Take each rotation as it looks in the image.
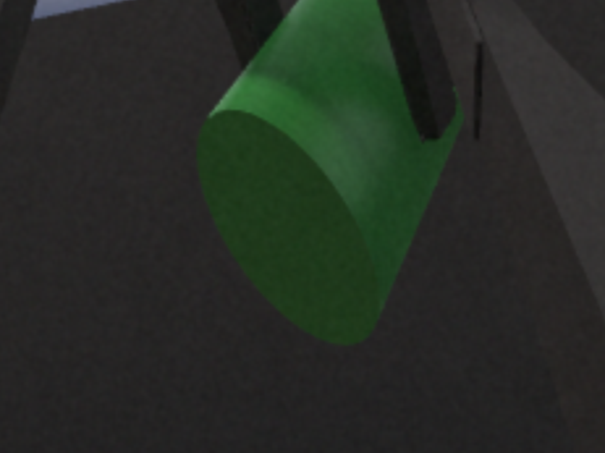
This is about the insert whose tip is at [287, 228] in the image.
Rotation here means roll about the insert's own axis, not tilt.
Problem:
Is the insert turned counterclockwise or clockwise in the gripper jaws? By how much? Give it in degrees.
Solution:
Counterclockwise, 16 deg
